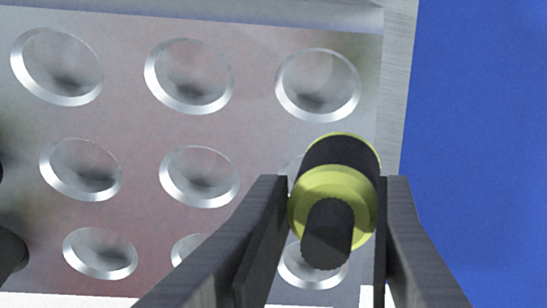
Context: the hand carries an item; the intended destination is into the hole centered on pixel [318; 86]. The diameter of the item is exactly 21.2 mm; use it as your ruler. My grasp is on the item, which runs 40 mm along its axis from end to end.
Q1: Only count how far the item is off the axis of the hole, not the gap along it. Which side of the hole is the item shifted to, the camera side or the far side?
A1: The far side, 9.3 mm.

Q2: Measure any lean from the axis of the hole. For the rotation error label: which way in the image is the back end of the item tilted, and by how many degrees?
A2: Left, 3°

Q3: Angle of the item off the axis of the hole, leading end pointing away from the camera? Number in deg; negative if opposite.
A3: 13
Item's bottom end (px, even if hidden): (342, 164)
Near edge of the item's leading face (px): (347, 136)
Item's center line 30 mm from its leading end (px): (330, 222)
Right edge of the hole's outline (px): (354, 92)
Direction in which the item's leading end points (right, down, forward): [-0.01, -0.27, 0.96]
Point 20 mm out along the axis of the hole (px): (310, 123)
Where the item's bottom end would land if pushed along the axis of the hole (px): (347, 117)
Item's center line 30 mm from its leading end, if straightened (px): (333, 247)
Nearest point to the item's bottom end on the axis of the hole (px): (308, 131)
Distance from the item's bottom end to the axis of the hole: 13.9 mm
